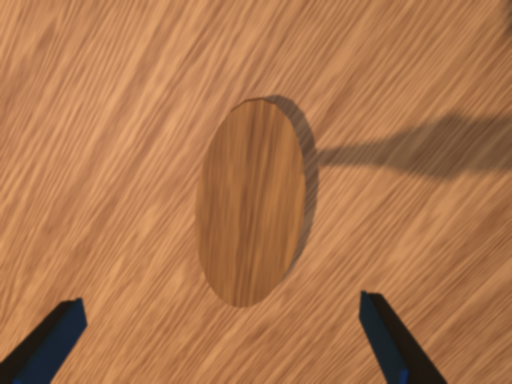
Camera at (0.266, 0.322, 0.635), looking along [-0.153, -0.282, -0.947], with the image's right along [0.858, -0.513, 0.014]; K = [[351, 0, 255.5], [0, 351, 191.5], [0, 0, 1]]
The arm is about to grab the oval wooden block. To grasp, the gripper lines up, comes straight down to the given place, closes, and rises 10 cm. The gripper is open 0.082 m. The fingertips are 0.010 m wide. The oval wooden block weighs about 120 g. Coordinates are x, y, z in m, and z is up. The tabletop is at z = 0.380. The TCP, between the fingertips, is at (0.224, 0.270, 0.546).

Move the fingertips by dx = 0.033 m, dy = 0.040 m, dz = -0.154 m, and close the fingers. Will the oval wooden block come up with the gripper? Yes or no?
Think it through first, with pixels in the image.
Open fingertips: (187, 98) and (310, 95)
Their height above the table: 0.012 m
Way in: clear.
The fingers overlap it by 0.009 m from their tips.
They only catch its edge, so the first finger pushes it aside.
Answer: No

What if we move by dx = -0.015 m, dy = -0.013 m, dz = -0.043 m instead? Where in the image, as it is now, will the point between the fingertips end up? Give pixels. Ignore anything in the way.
(216, 282)

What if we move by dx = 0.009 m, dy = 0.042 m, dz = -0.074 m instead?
(203, 132)

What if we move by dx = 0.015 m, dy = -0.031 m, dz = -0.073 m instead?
(290, 248)

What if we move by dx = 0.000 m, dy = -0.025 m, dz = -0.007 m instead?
(264, 347)

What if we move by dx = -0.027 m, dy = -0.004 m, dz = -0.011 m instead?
(165, 330)

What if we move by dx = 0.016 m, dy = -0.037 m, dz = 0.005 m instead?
(329, 382)

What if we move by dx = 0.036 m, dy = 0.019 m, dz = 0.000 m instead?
(299, 198)

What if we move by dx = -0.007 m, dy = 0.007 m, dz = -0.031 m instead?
(202, 250)
